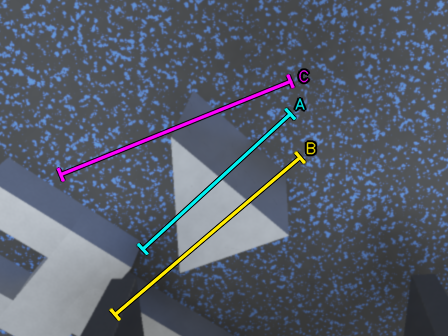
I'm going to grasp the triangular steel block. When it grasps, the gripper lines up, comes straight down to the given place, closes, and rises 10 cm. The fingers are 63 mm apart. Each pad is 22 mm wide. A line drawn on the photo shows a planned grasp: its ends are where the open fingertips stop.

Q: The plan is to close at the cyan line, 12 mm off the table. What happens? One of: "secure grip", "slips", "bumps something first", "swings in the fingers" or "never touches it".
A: secure grip
